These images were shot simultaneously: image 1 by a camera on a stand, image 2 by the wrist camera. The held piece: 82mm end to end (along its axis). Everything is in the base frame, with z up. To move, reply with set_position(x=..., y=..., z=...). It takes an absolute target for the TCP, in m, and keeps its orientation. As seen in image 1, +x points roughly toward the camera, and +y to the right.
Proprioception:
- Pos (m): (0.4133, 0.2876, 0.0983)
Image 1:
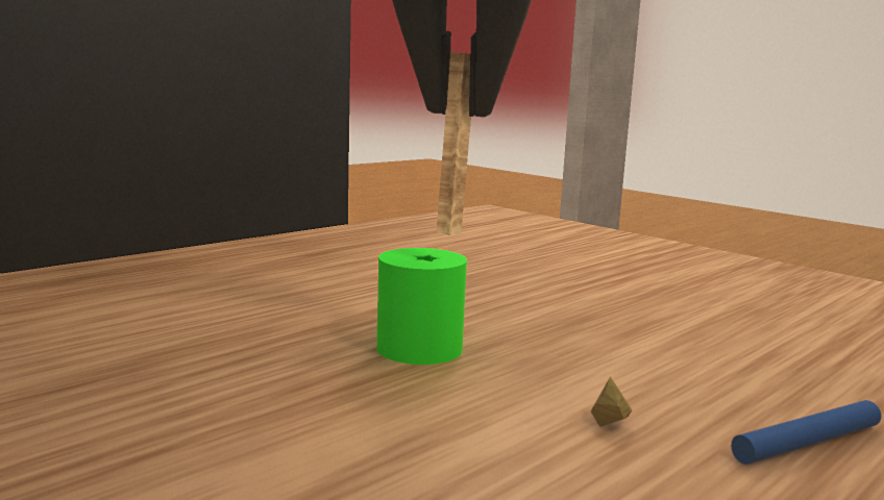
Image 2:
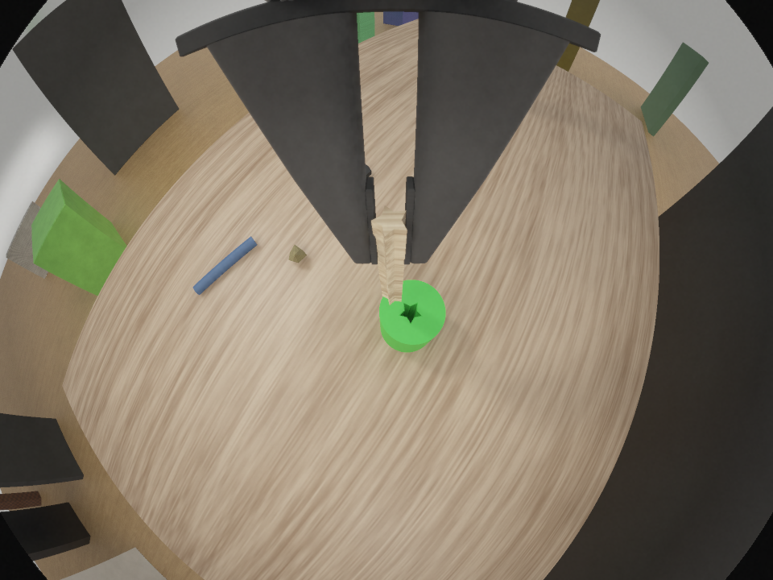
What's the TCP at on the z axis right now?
0.0983 m
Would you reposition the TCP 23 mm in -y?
set_position(x=0.4133, y=0.2646, z=0.0983)
